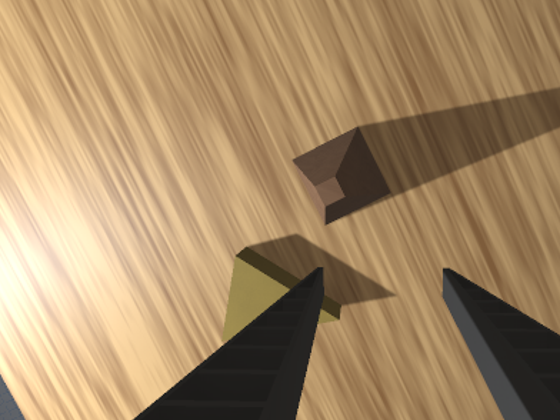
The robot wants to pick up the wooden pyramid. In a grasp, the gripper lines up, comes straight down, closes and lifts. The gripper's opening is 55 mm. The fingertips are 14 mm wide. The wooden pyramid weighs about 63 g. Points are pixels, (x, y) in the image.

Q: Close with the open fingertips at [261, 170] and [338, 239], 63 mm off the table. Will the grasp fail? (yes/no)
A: yes
